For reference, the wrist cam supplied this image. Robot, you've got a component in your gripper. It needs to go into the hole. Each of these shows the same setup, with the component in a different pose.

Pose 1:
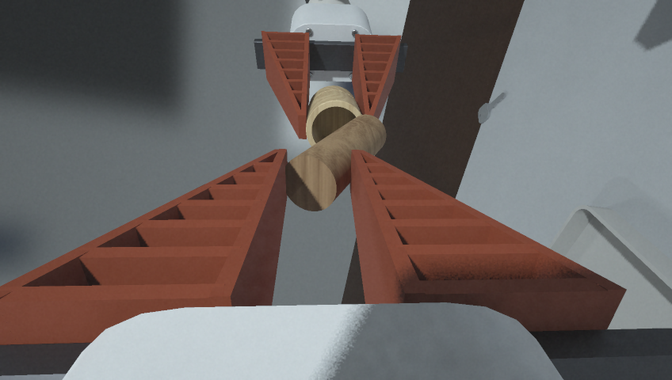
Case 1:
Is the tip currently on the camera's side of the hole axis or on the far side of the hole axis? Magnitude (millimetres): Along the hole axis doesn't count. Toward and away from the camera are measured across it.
far side, 4.8 mm
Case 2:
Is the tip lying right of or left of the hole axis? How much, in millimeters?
right, 15.8 mm
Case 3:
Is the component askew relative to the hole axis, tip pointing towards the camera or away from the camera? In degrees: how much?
away, 9°
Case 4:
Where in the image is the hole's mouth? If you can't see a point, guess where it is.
[335, 130]
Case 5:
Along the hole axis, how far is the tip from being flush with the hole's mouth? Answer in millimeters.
7.0 mm

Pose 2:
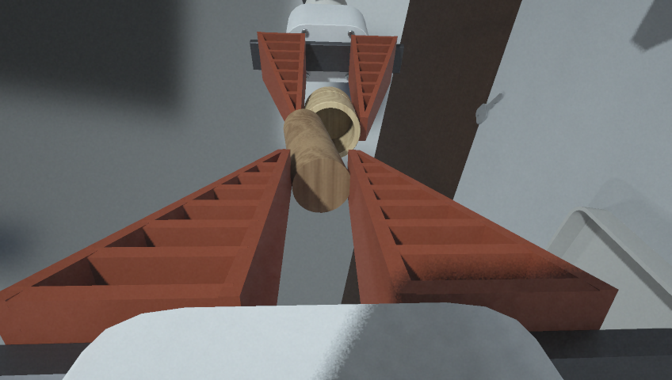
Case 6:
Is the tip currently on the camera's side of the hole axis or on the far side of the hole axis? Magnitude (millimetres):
camera's side, 1.7 mm
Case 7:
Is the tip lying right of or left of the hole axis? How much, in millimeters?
left, 15.0 mm
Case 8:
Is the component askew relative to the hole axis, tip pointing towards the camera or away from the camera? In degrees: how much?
0°
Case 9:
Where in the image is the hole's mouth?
[330, 131]
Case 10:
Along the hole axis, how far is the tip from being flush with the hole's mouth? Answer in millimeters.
1.6 mm
